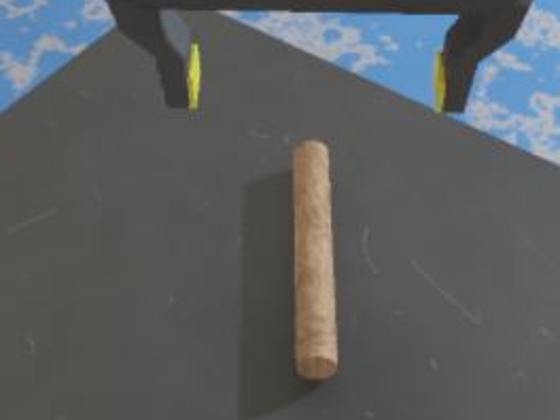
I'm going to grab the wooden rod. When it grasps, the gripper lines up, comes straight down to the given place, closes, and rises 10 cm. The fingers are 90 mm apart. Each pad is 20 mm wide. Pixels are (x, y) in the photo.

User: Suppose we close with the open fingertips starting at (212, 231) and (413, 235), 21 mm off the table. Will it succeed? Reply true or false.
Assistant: false
